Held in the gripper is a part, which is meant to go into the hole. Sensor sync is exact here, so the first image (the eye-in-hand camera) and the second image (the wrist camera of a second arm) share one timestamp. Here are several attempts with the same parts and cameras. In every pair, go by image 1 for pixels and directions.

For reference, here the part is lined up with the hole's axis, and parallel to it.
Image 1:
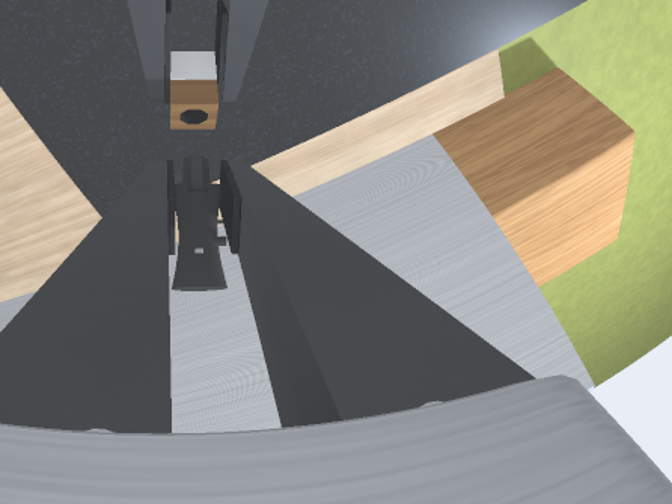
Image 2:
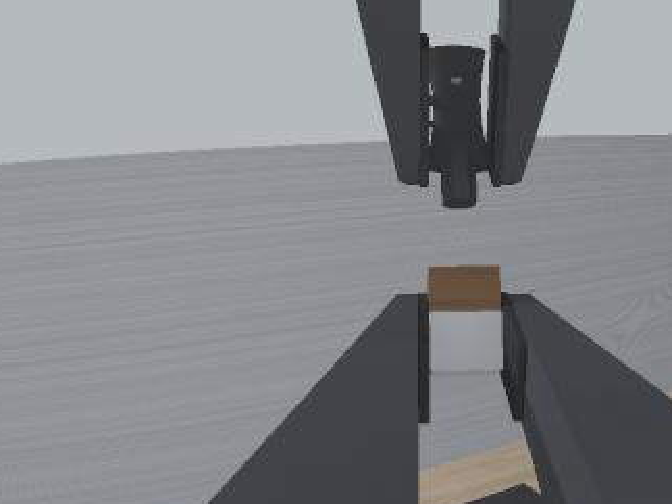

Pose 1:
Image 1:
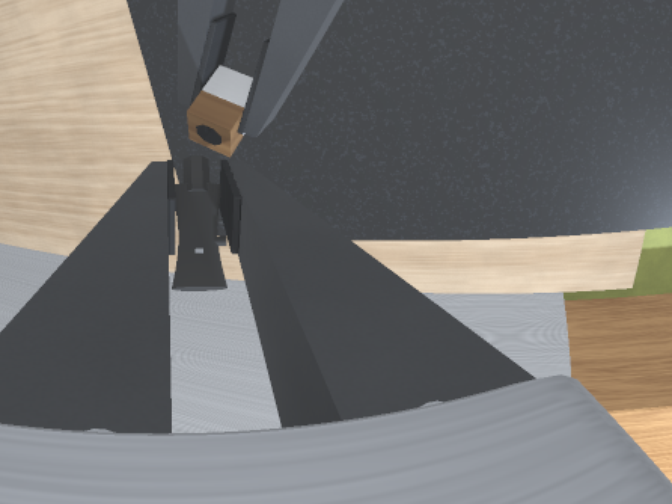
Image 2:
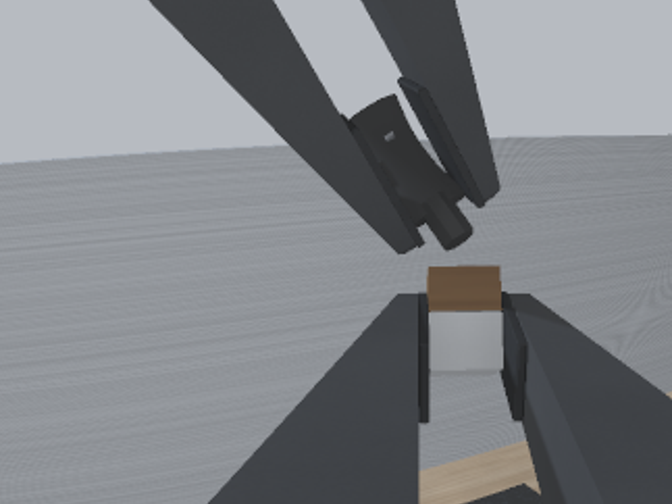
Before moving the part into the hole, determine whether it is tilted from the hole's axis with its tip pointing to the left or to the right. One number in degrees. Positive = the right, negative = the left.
-31
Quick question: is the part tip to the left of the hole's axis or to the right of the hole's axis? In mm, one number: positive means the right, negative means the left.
1.1
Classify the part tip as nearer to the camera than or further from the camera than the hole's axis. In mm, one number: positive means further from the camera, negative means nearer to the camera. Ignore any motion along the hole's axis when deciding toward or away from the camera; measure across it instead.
3.4

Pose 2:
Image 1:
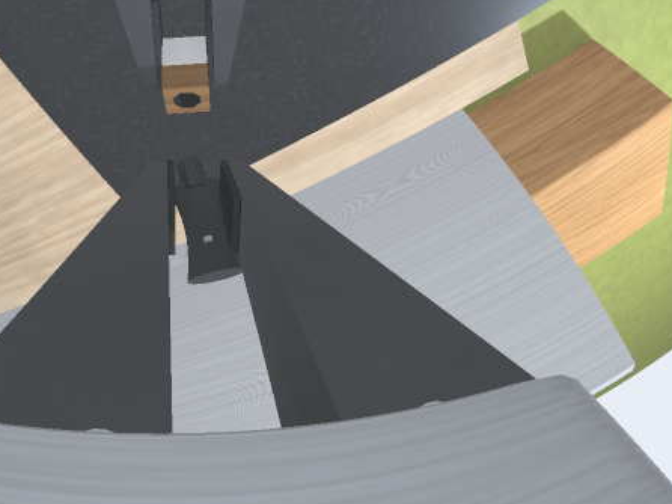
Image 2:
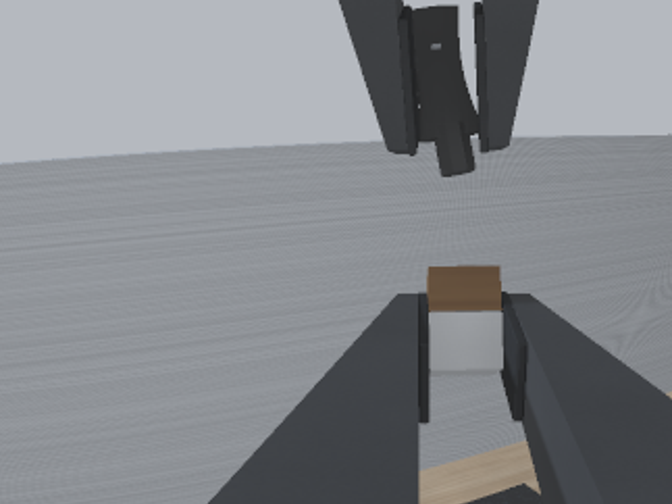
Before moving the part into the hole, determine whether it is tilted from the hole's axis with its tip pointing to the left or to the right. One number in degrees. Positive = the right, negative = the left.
-9
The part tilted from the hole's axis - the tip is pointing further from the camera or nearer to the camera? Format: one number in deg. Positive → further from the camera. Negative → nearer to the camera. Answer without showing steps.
14
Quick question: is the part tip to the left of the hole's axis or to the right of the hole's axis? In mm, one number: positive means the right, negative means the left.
0.0
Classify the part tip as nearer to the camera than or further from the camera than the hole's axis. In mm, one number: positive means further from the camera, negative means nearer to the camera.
0.4

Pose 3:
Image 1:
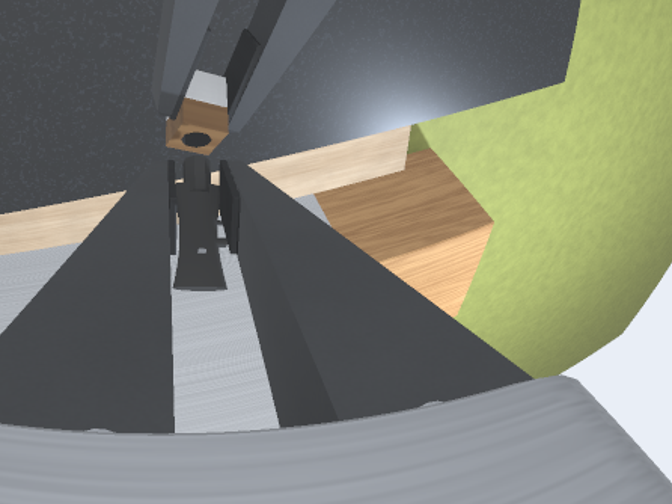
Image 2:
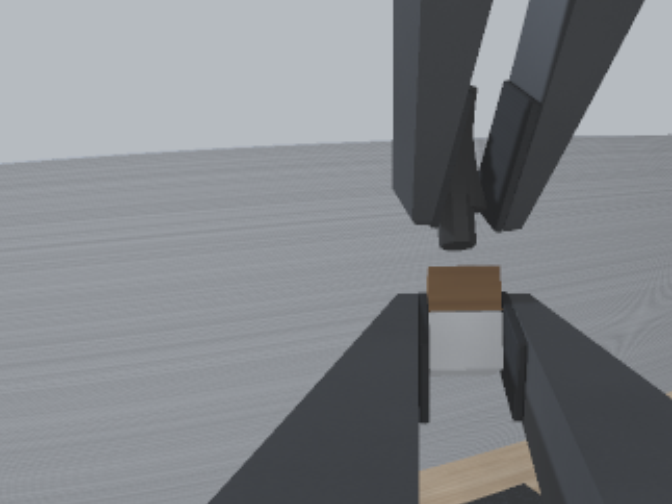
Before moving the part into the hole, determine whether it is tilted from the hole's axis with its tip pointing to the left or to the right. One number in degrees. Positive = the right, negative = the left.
-2
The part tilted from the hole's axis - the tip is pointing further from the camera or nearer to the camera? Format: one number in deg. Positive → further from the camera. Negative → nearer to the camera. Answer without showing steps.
-1
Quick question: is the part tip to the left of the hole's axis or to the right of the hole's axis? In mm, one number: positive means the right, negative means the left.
-0.1
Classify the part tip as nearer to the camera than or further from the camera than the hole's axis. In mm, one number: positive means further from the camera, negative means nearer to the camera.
1.7

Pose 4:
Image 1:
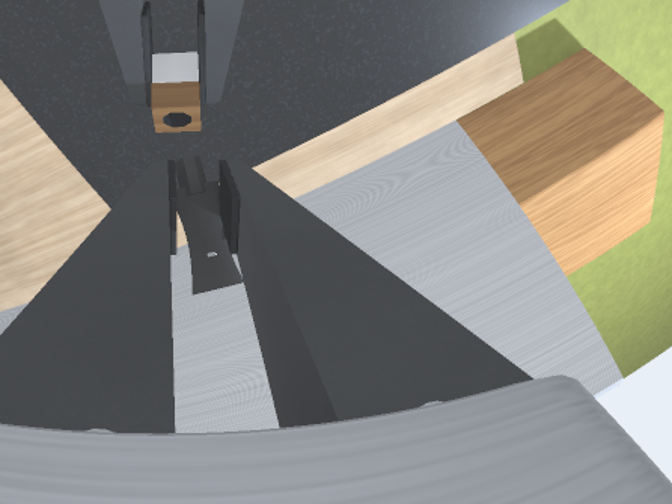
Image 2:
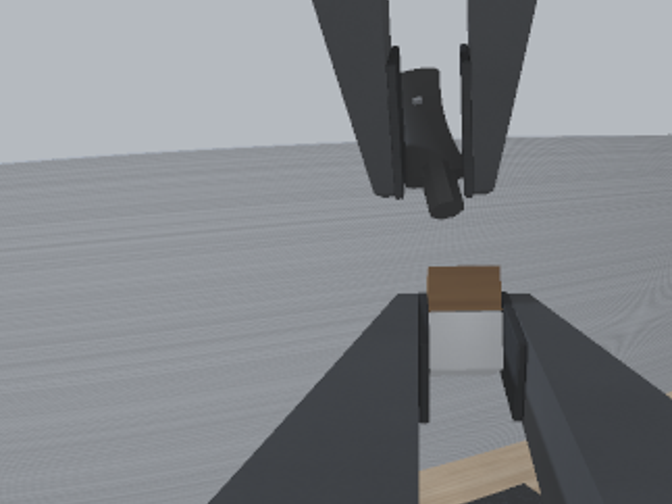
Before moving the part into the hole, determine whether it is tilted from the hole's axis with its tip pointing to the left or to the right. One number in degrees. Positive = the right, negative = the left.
-12
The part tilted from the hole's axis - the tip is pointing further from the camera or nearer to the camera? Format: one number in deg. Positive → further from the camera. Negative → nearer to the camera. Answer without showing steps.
-11
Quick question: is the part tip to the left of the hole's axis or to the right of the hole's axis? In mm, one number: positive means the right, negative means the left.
3.1
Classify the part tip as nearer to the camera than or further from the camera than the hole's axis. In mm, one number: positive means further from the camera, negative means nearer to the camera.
-0.2

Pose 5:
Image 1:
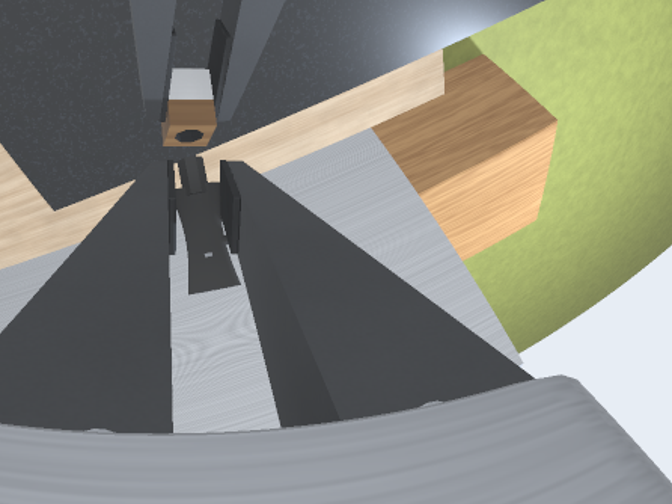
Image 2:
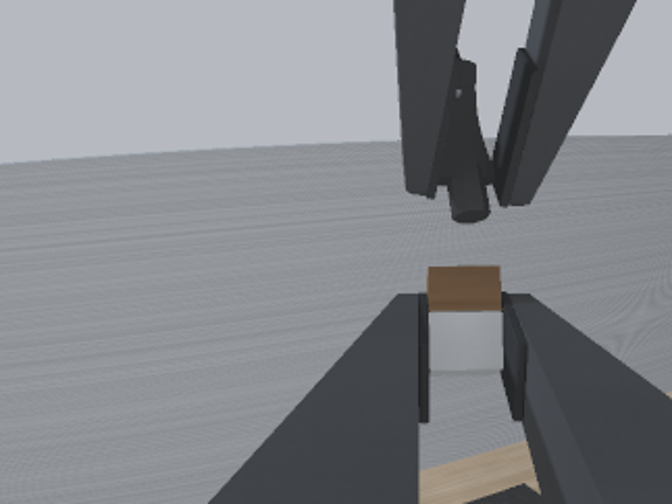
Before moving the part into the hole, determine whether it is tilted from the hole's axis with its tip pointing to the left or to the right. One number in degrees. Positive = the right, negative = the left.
-5
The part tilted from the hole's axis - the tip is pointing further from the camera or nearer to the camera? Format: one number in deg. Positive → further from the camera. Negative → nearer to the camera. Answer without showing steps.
-6
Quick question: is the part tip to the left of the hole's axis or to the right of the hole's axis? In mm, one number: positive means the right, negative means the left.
-0.6
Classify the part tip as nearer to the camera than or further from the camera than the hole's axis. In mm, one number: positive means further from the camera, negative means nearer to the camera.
-7.0
